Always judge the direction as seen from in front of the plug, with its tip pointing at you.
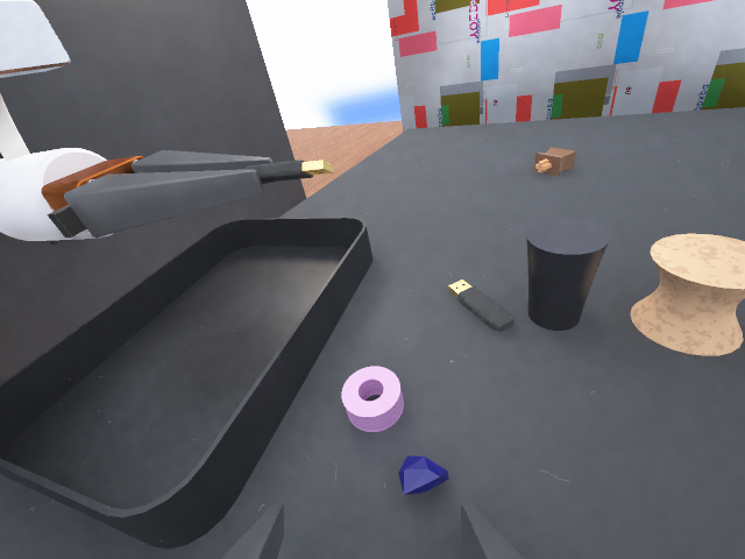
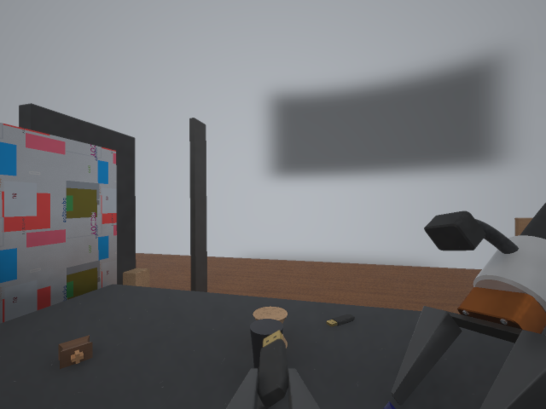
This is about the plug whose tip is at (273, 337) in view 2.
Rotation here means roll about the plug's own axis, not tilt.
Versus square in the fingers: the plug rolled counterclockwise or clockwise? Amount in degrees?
30° clockwise
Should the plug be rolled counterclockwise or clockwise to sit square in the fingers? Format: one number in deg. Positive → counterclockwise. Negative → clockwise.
30
